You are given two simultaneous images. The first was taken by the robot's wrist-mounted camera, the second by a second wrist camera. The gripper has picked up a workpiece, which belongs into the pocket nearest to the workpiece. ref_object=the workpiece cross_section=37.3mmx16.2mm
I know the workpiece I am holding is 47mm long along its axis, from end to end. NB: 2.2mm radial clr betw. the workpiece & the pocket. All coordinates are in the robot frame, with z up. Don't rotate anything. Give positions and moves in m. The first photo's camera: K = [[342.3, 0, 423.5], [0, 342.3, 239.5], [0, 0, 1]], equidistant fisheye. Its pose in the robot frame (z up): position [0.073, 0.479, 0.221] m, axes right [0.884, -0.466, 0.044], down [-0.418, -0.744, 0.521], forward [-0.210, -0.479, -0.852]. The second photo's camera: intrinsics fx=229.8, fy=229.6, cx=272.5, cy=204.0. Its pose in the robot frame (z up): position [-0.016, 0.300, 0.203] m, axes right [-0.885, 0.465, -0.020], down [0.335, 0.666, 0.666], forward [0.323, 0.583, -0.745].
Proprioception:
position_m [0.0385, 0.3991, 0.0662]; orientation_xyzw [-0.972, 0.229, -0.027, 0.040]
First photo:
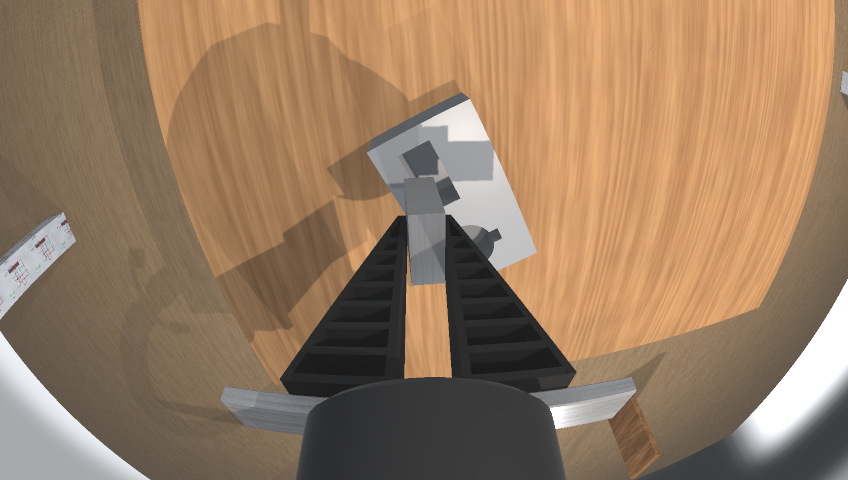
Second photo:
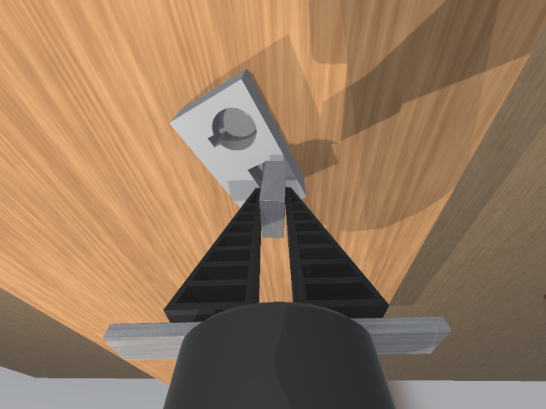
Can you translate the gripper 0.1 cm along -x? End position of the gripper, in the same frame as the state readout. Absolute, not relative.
[0.0375, 0.3991, 0.0662]
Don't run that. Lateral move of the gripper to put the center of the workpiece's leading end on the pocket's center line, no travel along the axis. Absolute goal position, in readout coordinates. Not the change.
[0.0506, 0.4076, 0.0662]
